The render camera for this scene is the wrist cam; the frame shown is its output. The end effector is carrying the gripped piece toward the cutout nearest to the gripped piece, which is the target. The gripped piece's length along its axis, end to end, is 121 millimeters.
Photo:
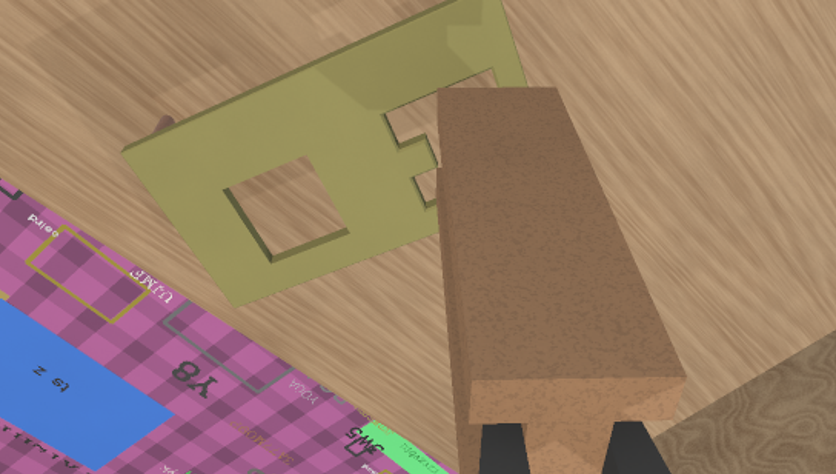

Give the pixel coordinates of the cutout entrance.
(456, 144)
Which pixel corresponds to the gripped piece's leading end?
(493, 144)
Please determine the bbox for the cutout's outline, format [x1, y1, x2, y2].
[388, 74, 521, 206]
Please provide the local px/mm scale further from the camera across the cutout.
2.9
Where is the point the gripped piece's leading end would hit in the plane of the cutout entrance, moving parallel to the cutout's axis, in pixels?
(485, 112)
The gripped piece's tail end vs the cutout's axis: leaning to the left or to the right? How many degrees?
0°
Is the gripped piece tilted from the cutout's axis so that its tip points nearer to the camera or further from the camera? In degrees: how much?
0°
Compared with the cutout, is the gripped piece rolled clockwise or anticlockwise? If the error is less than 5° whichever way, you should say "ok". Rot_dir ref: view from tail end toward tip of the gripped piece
Clockwise
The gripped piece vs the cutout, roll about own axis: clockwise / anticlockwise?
Clockwise
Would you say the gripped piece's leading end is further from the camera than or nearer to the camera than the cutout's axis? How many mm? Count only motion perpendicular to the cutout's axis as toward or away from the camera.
Nearer, 8 mm
